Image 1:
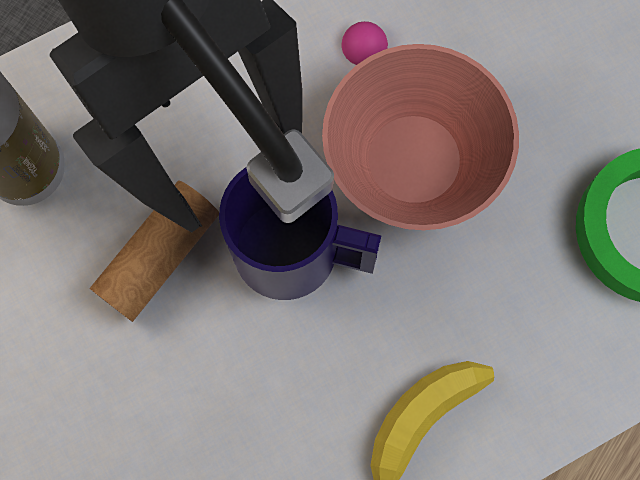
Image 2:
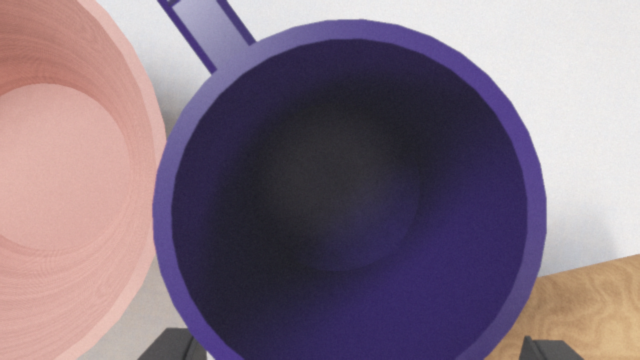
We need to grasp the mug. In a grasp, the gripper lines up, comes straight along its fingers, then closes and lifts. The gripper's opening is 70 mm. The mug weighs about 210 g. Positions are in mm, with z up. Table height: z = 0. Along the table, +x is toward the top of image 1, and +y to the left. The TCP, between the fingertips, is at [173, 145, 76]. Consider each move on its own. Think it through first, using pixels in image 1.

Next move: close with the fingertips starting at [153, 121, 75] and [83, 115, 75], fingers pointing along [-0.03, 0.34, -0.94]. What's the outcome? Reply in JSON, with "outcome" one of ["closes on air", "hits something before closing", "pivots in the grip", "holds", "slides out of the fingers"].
Open fingertips: [280, 217] and [288, 328]
Their height above the table: 75 mm
Way in: clear.
The fingers overlap it by 22 mm from their tips.
Width at the pads: 6 mm
Once gripped, the pads press on it about 5° from head-on.
Weight: about 210 g
Center of mass: [291, 237]
The pads can hold that.
Answer: {"outcome": "holds"}

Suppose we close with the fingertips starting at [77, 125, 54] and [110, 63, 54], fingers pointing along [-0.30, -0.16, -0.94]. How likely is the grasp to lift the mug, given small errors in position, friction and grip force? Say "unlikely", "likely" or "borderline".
Open fingertips: [274, 342] and [372, 290]
Their height above the table: 54 mm
Way in: a finger hits the mug at [371, 252].
Answer: unlikely

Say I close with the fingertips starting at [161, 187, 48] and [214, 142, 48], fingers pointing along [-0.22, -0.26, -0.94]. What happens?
Open fingertips: [180, 216] and [251, 138]
Their height above the table: 48 mm
Way in: clear.
Between the pads: nothing. They close 16 mm to the side of it.
Answer: The fingers miss it, and close on air.

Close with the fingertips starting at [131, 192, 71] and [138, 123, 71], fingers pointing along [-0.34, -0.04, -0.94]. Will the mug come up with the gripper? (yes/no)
Open fingertips: [165, 253] and [277, 241]
Their height above the table: 71 mm
Way in: clear.
The fingers overlap it by 28 mm from their tips.
Width at the pads: 7 mm
Once gripped, the pads press on it about 10° from head-on.
Weight: about 210 g
Center of mass: [291, 237]
The pads can hold that.
Answer: yes

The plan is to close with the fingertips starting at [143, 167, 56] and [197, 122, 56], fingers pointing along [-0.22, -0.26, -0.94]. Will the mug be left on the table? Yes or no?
Open fingertips: [209, 239] and [280, 159]
Their height above the table: 56 mm
Way in: clear.
The fingers overlap it by 35 mm from their tips.
They meet a corner or a slope.
That's too steep for friction to hold.
Answer: Yes

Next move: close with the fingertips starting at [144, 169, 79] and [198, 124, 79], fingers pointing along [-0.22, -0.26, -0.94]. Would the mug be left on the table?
Open fingertips: [201, 229] and [275, 146]
Their height above the table: 79 mm
Way in: clear.
The fingers overlap it by 15 mm from their tips.
They meet a corner or a slope.
That's too steep for friction to hold.
Answer: Yes
